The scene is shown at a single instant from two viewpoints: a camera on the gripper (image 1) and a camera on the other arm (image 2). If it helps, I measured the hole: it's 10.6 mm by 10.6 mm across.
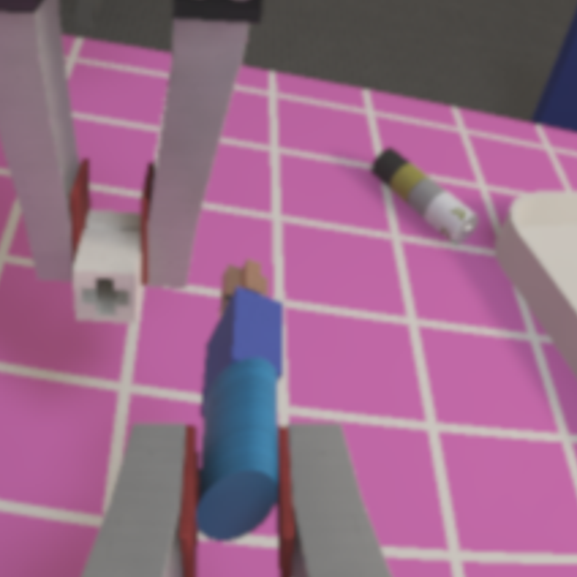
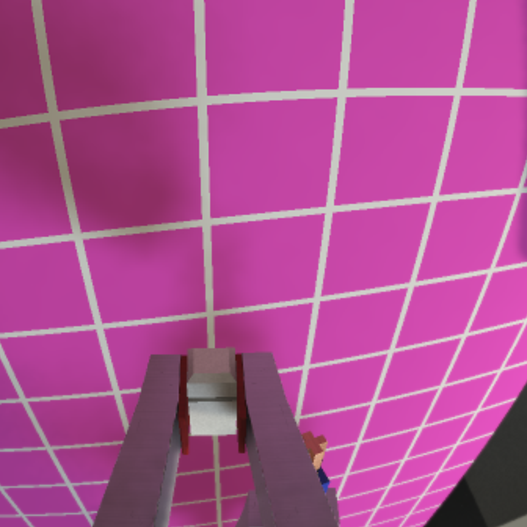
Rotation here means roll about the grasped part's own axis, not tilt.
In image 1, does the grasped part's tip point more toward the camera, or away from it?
Away

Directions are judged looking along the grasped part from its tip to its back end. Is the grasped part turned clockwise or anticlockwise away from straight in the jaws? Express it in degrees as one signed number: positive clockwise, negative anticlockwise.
-22.7

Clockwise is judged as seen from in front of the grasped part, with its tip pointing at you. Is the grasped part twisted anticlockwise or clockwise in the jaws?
Anticlockwise

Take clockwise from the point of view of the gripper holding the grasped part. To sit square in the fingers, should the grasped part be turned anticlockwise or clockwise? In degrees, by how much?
Anticlockwise, 22.7 degrees
